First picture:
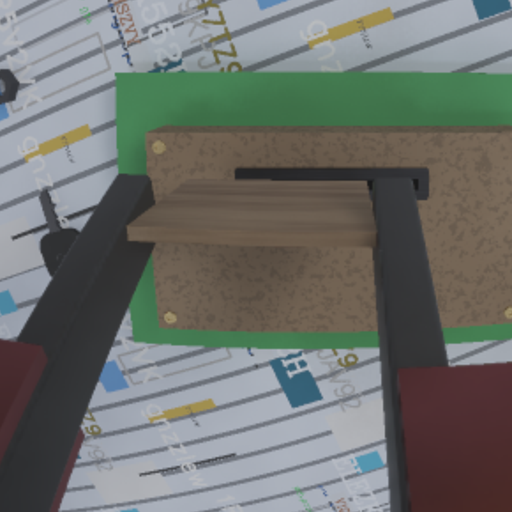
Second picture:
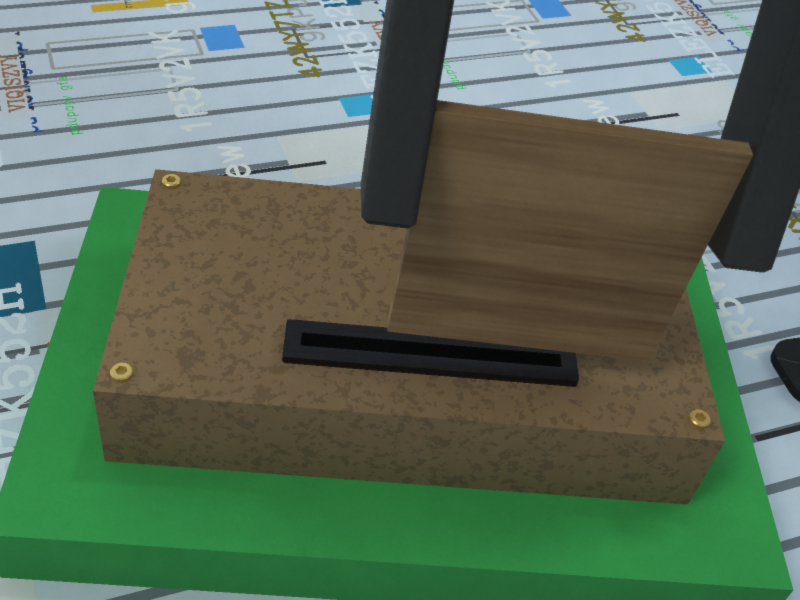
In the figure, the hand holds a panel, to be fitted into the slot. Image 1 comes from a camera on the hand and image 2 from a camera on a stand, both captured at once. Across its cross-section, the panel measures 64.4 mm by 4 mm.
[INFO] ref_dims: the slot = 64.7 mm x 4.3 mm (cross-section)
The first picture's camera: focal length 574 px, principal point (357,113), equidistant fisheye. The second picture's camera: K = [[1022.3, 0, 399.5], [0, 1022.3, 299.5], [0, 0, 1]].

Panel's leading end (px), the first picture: (276,185)
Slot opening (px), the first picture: (332,185)
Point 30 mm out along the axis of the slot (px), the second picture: (450,263)
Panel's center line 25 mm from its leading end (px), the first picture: (267,202)
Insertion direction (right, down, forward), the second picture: [-0.11, 0.68, 0.72]
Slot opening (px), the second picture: (432,349)
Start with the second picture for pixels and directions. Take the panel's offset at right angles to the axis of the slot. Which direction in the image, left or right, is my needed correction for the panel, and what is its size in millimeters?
Left, 20 mm
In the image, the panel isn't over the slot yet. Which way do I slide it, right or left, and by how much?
Left, 20 mm
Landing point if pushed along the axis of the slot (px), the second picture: (513,361)
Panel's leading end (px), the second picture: (519,340)
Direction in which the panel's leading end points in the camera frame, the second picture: [-0.15, 0.69, 0.71]
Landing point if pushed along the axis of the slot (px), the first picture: (277,181)
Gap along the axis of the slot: 8 mm
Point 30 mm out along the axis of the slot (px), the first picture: (334,204)
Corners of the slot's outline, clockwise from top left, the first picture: (245,179), (418,178), (418,190), (245,190)
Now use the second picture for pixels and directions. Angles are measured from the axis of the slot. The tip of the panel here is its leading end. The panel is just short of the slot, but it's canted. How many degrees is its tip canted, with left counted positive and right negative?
+2°
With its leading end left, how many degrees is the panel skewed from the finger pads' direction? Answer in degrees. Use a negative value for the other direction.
0
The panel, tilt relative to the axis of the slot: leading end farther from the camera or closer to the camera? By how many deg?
1° closer
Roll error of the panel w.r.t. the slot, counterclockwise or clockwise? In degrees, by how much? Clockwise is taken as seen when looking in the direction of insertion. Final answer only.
0°
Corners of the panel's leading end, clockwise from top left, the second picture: (387,319), (646,349), (648,361), (387,332)
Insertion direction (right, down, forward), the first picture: [-0.07, -0.08, 0.99]
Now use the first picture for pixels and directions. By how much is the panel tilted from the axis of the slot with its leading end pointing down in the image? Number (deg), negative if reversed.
0
